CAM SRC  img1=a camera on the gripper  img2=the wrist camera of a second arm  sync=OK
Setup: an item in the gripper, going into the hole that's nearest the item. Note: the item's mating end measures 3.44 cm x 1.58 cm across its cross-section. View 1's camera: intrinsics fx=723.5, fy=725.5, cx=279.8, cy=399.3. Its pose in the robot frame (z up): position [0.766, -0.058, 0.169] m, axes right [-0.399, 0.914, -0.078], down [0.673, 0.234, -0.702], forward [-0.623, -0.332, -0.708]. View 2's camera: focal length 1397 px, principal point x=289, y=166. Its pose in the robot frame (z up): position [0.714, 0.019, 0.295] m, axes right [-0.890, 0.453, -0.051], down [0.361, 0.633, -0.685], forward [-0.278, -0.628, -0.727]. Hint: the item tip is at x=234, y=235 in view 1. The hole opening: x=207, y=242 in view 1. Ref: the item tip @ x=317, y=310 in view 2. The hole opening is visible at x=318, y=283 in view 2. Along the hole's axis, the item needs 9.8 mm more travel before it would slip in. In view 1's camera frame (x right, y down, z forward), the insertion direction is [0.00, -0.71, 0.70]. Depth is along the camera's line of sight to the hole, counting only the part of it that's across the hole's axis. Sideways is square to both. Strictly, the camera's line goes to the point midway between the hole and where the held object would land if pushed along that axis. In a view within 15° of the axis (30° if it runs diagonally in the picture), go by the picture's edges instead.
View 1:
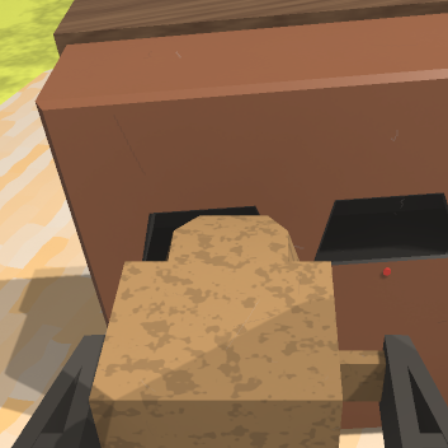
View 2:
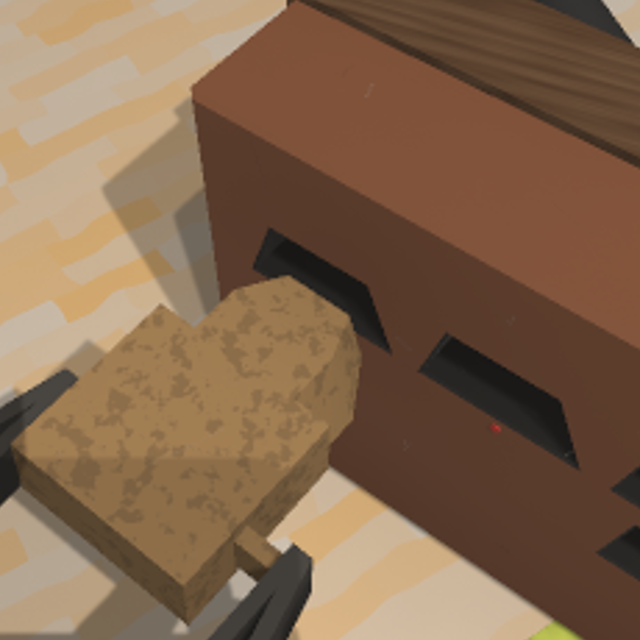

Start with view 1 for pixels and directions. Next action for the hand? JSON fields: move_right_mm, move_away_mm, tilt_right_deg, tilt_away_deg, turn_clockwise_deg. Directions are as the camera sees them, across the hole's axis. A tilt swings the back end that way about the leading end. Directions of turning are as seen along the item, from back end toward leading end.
{"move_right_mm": -6.0, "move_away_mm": 9.3, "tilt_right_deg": 0, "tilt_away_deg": 0, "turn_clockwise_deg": -4}
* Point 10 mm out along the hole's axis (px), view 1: x=204, y=266
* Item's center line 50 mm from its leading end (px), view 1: x=222, y=392
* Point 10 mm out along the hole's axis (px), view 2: x=287, y=315
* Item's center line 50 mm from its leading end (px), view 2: x=138, y=493
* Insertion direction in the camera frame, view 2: [0.63, -0.58, 0.51]
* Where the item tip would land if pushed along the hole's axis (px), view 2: x=349, y=278
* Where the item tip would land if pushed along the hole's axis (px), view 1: x=236, y=212

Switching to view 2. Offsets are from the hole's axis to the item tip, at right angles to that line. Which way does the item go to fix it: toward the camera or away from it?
Away from the camera, 10 mm.

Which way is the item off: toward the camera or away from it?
Toward the camera, 10 mm.
